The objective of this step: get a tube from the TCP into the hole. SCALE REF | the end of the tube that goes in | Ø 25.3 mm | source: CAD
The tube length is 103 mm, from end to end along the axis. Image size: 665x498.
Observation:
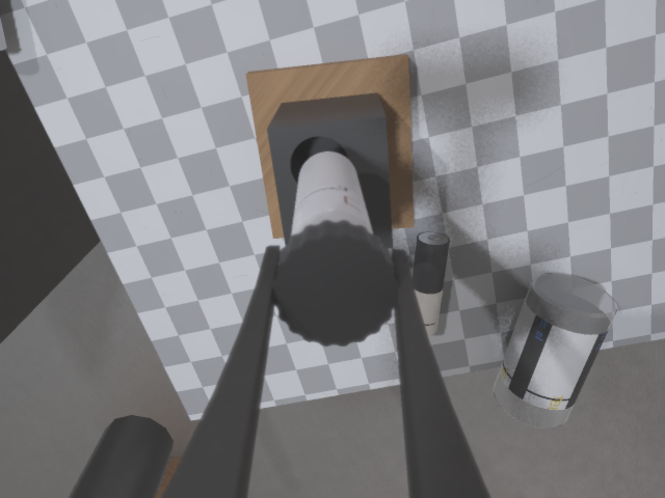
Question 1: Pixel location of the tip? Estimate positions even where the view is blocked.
x=328, y=179
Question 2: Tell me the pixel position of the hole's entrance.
x=319, y=165
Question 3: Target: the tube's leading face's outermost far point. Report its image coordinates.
x=325, y=204
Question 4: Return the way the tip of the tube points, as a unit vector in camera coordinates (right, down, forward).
[0.00, -0.39, 0.92]
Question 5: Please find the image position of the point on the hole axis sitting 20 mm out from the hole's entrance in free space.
x=317, y=179
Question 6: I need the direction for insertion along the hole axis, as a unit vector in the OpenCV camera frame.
[0.04, -0.44, 0.90]
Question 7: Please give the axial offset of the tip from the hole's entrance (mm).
28.6 mm
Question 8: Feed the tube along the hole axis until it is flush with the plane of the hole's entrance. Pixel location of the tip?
x=329, y=160
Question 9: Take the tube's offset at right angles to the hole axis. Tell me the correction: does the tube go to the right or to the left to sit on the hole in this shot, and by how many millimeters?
To the left, 4.6 millimeters
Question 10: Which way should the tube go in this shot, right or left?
It should go left.
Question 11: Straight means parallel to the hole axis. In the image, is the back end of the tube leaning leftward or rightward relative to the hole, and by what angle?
Rightward, 2°
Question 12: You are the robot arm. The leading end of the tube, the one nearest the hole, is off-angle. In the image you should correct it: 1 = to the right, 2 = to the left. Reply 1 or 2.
1
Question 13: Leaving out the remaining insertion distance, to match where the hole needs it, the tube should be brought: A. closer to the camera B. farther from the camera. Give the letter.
B
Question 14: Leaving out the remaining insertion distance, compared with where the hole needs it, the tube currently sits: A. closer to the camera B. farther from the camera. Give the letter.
A
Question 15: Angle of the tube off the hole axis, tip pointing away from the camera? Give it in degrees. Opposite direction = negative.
+4
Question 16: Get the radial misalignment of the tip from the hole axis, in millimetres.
5.5 mm
